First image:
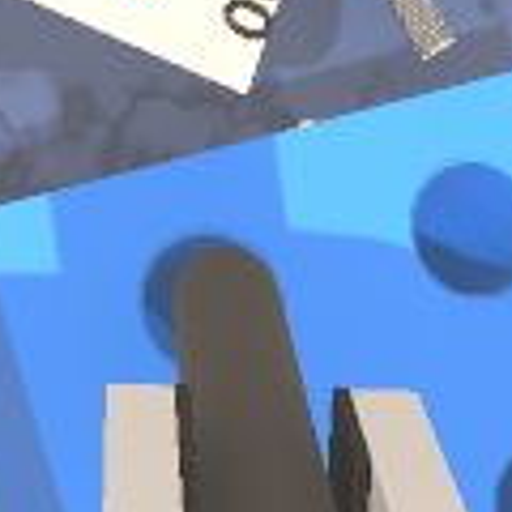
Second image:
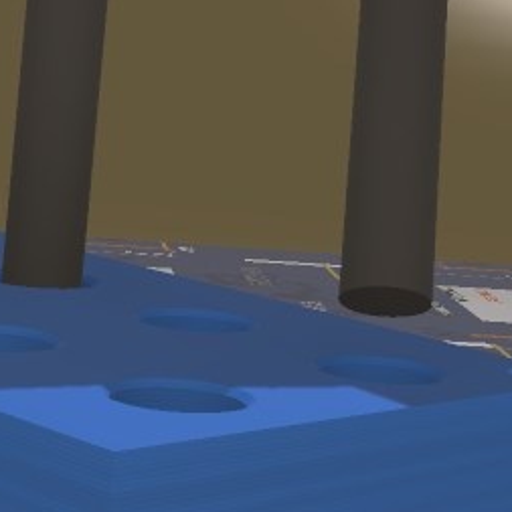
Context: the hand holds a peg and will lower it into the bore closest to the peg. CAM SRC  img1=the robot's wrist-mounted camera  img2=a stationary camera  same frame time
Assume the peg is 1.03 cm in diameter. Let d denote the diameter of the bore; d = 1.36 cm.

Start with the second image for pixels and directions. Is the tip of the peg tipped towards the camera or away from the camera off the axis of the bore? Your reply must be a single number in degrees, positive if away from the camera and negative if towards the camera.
-28
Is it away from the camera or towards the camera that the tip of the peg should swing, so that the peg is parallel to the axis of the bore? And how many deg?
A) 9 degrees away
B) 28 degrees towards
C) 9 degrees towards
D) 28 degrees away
D
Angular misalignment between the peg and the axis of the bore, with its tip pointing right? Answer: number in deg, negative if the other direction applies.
+2
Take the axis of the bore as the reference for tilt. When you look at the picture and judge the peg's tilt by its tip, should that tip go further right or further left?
The tip should go further left.
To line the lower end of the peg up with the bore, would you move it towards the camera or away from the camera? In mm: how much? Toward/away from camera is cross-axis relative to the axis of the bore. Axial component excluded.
1.4 mm towards
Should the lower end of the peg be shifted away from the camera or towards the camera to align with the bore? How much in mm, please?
1.4 mm towards
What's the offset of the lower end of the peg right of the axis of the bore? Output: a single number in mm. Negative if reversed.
-0.1
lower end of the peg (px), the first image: [226, 301]
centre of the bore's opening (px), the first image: [212, 301]
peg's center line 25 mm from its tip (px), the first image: [238, 370]
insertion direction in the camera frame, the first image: [-0.26, 0.01, 0.97]
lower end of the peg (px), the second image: [385, 302]
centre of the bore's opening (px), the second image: [380, 369]
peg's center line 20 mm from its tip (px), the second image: [395, 134]
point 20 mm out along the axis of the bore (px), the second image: [397, 186]
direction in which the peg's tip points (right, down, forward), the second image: [-0.06, 0.89, -0.46]
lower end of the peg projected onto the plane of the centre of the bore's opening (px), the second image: [379, 366]
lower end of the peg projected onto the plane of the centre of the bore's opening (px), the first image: [206, 314]
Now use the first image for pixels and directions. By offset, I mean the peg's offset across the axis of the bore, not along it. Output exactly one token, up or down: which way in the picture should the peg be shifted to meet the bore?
up
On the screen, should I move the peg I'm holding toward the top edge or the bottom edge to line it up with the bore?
top
